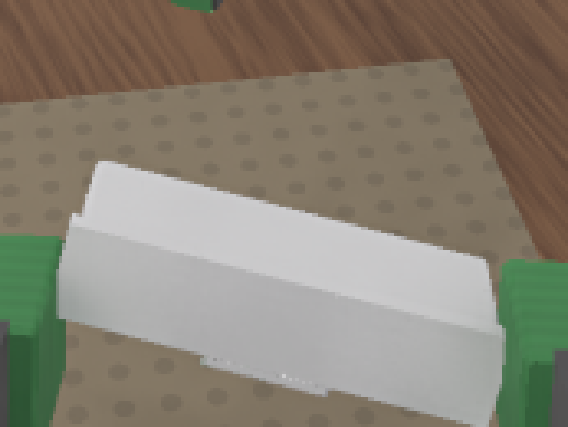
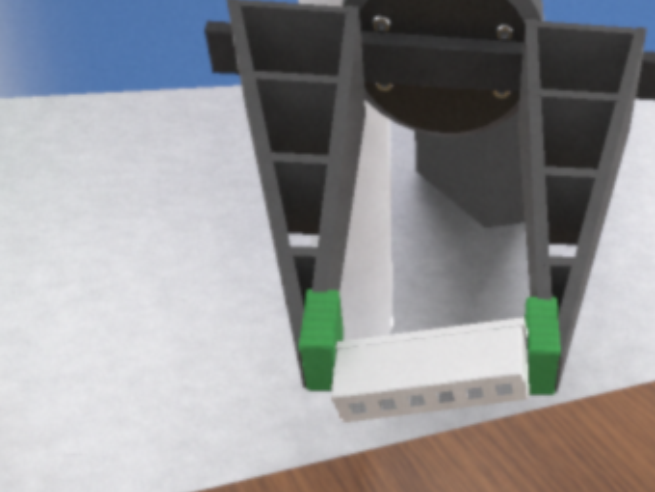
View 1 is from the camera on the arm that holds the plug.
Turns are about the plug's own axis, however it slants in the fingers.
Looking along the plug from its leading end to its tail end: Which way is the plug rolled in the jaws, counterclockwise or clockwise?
Counterclockwise

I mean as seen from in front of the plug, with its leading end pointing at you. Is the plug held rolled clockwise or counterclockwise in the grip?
Counterclockwise

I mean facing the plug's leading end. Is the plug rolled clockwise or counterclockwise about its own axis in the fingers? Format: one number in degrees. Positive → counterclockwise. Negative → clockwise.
13
